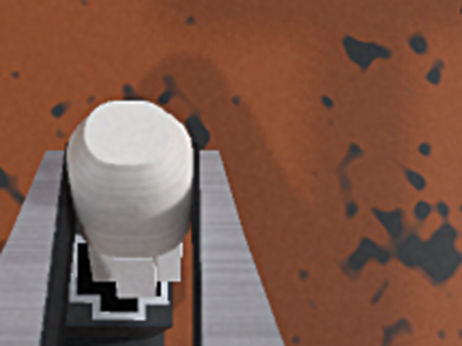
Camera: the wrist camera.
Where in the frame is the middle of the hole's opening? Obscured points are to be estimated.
[119, 269]
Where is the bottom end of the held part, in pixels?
[137, 257]
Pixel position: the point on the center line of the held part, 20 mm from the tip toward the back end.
[133, 199]
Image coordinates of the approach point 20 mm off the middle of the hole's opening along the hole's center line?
[147, 247]
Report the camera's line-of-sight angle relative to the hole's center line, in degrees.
13
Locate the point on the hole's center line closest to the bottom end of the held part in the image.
[137, 255]
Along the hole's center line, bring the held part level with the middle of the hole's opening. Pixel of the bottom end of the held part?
[119, 271]
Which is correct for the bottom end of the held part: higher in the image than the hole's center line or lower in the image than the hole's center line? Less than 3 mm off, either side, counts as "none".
none
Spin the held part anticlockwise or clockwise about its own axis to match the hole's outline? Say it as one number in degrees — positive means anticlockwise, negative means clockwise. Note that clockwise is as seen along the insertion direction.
2
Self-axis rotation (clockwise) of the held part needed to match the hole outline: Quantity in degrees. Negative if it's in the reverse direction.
-2
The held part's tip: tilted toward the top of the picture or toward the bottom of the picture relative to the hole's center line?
down
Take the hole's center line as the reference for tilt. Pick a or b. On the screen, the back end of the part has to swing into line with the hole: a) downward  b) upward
a
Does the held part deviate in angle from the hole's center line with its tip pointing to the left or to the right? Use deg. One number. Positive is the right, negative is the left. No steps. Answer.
13
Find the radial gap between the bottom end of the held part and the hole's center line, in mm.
0.3
